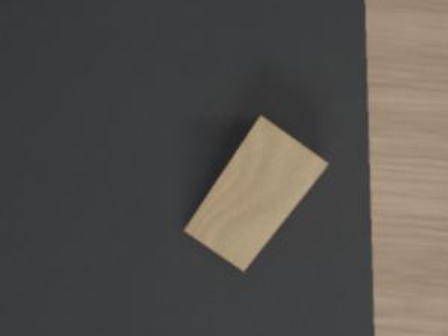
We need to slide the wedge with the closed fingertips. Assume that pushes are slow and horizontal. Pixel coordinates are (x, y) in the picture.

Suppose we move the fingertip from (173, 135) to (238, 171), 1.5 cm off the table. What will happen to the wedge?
It slides along with almost no turn.

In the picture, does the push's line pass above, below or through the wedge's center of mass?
Through it

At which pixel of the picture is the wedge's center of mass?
(262, 182)

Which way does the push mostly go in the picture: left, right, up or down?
right
